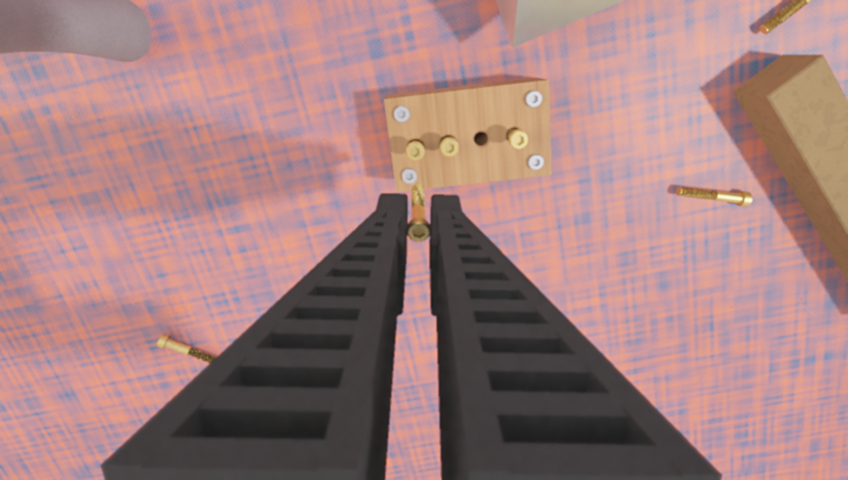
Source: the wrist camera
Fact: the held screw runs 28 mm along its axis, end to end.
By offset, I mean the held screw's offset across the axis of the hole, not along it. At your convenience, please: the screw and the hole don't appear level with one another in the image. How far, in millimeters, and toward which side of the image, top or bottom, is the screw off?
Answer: Toward the bottom, 12.1 mm

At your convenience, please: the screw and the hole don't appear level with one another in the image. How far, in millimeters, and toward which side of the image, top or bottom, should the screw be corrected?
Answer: Toward the top, 12.1 mm

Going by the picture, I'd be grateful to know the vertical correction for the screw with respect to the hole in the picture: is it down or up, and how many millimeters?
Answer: Up, 12.1 mm

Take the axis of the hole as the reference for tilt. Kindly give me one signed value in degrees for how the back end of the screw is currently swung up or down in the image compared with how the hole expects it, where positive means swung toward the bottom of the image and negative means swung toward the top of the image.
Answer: +10°

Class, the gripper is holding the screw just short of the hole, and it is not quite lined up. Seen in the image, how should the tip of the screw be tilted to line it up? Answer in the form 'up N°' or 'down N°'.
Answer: down 10°

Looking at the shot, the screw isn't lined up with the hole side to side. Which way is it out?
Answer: Left

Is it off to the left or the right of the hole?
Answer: left

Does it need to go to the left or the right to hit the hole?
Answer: right
